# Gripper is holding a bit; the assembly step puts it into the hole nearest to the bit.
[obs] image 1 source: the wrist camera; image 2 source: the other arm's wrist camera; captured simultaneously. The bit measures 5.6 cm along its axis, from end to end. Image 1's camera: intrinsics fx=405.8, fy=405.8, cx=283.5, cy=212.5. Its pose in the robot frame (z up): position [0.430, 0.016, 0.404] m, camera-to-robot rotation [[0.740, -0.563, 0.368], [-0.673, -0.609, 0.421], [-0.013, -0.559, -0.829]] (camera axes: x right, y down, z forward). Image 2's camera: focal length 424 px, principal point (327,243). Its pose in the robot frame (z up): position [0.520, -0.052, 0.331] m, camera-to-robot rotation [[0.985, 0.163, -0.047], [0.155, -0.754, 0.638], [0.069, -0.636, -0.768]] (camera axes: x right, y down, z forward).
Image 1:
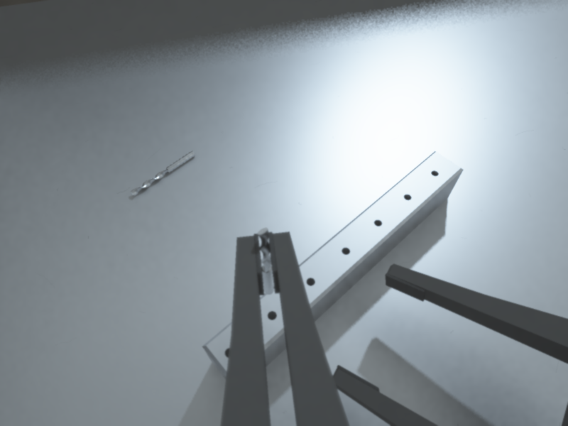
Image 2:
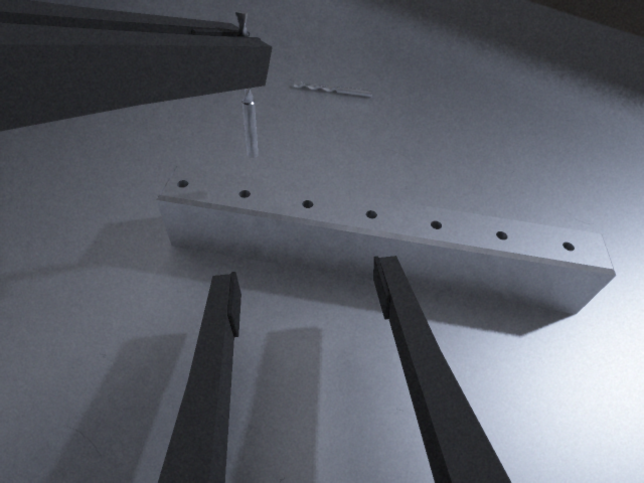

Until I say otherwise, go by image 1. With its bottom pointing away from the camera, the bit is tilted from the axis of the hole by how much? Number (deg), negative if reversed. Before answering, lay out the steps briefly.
If it were straight, the bit would be seen about 23° from end-on
It's seen about 23° from end-on
Its top leans 23 - 23 = 0°
=> 0
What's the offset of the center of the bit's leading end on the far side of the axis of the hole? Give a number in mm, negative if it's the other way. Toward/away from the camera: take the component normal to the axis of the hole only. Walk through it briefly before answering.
Image 1: bottom at (269,290), hole at (272,315)
Image 2: bottom at (252,155), hole at (244,194)
Let g be the gap along the axis, d the offset away from image 1's camera, and s the offset to the right in image 1
s ≈ -0.2 mm
In image 1 it looks 11.8 mm out along the axis: 0.34 g + 0.94 d = 11.8
In image 2 it looks 15.4 mm out along the axis: 0.72 g + 0.39 d - 0.57 s = 15.4
Solving: g = 17.9 mm, d = 6.1 mm
=> 6.1
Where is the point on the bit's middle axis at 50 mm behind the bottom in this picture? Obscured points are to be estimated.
(263,238)
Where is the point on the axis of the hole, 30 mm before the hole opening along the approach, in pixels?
(269,292)
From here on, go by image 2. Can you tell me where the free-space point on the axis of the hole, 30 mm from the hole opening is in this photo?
(238,136)
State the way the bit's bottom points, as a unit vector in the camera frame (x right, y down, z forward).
[-0.07, 0.64, 0.77]
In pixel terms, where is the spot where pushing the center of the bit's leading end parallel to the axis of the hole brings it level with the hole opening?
(255,187)
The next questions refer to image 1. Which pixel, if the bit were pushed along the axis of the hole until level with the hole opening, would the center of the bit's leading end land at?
(270,304)
